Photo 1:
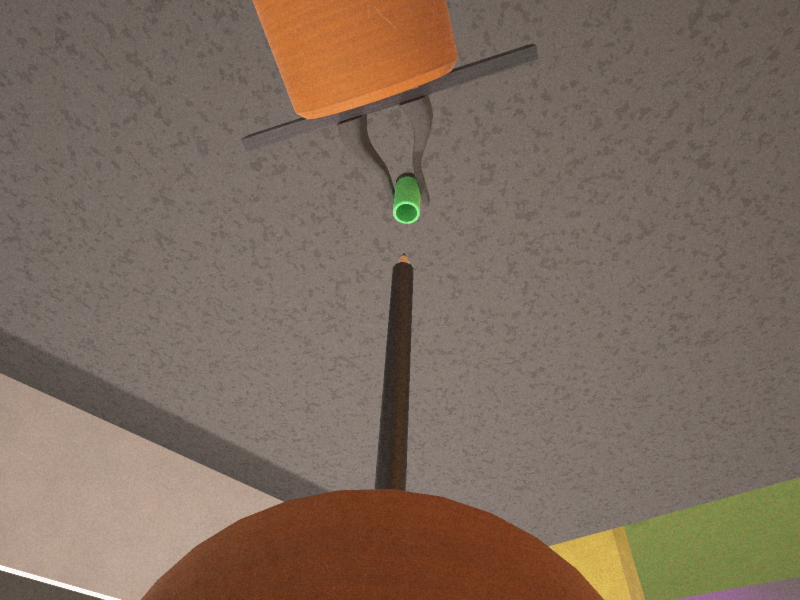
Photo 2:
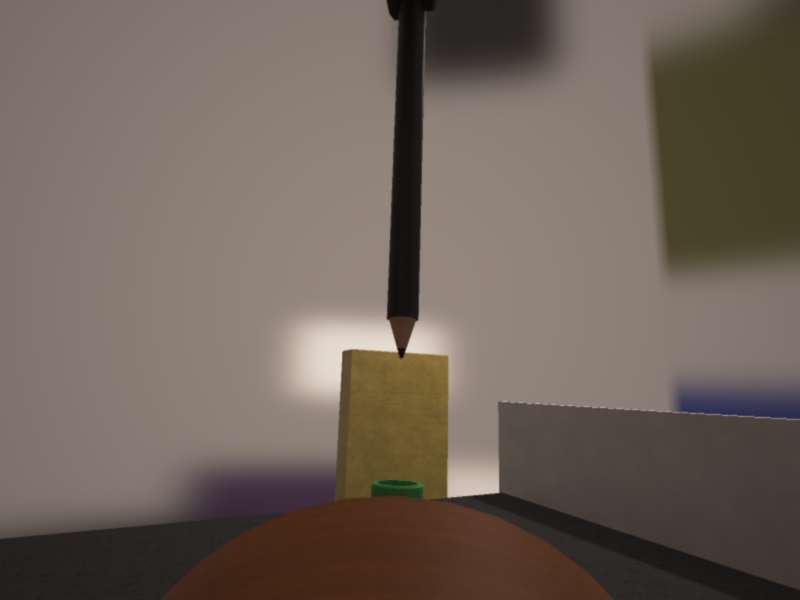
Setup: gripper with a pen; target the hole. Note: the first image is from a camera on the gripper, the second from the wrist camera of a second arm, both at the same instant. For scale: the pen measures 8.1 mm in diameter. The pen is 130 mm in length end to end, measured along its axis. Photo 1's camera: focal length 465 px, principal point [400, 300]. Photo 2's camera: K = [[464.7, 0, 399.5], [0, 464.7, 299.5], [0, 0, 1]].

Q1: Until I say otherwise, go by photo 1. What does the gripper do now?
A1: It's lined up and straight, so guide it straight in.
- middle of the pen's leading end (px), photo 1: [404, 253]
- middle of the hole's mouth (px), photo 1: [406, 212]
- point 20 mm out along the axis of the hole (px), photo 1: [404, 240]
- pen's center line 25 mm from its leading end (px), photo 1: [401, 297]
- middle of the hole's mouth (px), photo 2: [397, 483]
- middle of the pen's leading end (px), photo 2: [401, 358]
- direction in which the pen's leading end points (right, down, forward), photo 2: [-0.03, 0.97, -0.24]
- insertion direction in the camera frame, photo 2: [-0.03, 0.97, -0.24]
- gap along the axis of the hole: 28.9 mm
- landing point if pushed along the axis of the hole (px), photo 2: [397, 483]
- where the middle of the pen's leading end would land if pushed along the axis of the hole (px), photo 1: [406, 212]
